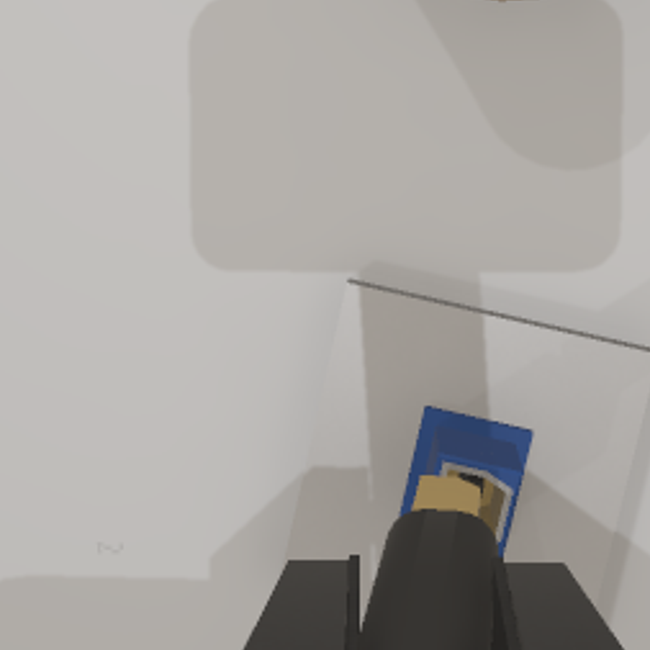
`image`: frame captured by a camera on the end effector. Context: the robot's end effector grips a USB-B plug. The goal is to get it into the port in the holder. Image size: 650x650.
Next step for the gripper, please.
Tilt the USB-B plug's rear end 7 deg right and 4 deg towards the camera, pivoting on its tip. Turn it 12 deg clockwise, as seen from its rear end. Move the USB-B plug 2.4 mm right and 1.5 mm away from the camera. Then push it straight in.
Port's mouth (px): (470, 507)
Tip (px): (450, 507)
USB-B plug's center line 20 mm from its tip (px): (436, 583)
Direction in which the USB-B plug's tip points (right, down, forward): [0.15, -0.16, 0.97]
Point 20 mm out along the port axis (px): (479, 568)
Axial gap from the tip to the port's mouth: 3.6 mm
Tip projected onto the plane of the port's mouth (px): (449, 497)
